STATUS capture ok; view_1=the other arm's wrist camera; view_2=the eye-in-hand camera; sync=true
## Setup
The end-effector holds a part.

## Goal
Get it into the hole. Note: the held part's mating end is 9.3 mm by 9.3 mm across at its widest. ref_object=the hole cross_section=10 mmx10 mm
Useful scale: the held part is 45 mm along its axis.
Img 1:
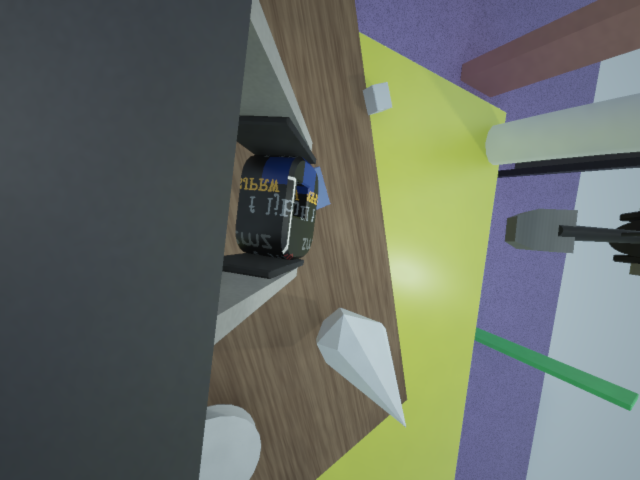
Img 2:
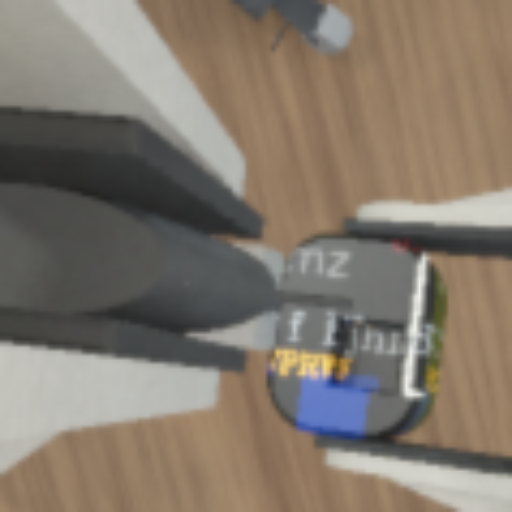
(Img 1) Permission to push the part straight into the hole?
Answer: No. Tilt the part's rear end 2 degrees toward the bottom of the picture, pivoting on its tip. Move the part 2.5 mm toward the top of the picture and 1.5 mm to the near side. Then push it straight in.
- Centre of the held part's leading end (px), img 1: (510, 229)
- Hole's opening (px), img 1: (302, 201)
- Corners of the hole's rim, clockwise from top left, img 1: (297, 180), (309, 188), (306, 218), (293, 215)
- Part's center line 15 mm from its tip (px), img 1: (588, 234)
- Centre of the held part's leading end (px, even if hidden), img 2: (244, 300)
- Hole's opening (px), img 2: (365, 355)
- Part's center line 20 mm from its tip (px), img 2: (169, 283)
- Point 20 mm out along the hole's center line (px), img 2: (335, 346)
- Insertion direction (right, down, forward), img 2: [0.26, 0.00, 0.97]
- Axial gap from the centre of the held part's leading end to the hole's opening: 54.9 mm
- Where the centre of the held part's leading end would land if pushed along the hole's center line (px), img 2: (356, 338)
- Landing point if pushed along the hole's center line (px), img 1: (303, 209)
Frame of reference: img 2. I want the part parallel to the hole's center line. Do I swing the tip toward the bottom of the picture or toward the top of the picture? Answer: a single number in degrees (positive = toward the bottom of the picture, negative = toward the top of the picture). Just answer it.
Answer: 2
